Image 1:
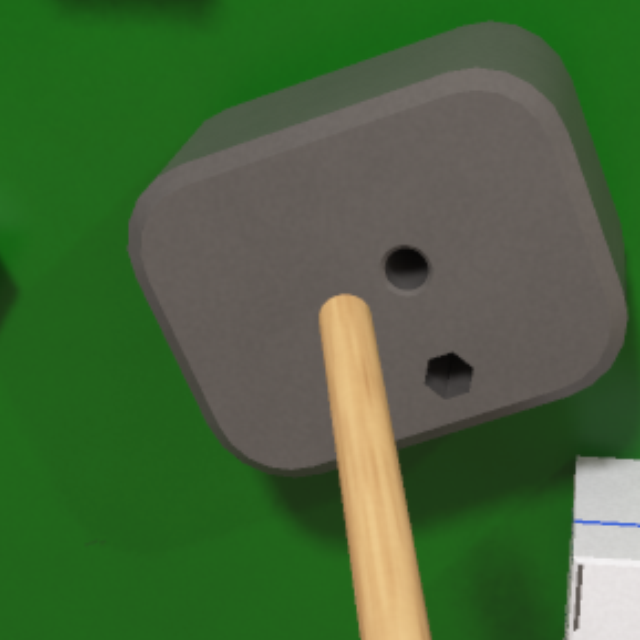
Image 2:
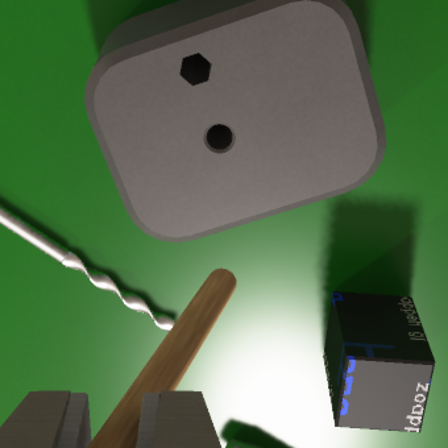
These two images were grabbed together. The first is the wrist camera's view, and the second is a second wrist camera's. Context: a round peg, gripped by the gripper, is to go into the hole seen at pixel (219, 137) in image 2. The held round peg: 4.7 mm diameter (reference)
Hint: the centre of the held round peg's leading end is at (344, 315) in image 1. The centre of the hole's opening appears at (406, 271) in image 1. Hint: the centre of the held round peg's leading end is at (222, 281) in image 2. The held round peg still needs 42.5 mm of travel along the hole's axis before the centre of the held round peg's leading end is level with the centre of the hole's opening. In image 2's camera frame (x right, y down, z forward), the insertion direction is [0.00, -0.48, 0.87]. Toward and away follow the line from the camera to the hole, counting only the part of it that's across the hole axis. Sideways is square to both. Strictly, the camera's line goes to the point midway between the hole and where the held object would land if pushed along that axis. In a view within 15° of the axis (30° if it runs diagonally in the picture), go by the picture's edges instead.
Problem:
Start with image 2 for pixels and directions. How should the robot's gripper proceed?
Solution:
Swing the round peg's rear end 11° to the right and 8° further from the camera, pivoting on its leading end. Shift the round peg 0.8 mm to the left and 10.0 mm nearer to the camera. Then push it straight in.
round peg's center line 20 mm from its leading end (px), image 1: (362, 429)
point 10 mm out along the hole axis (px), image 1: (396, 299)
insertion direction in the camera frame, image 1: [0.00, -0.47, 0.88]
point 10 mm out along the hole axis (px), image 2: (219, 154)
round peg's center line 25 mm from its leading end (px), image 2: (186, 336)
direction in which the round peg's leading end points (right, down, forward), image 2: [0.19, -0.35, 0.92]
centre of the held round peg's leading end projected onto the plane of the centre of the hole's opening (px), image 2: (223, 187)
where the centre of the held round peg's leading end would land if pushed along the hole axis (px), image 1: (395, 186)
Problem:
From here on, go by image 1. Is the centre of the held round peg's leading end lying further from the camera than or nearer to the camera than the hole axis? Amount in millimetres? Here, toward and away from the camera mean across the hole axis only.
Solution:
nearer, 9.0 mm
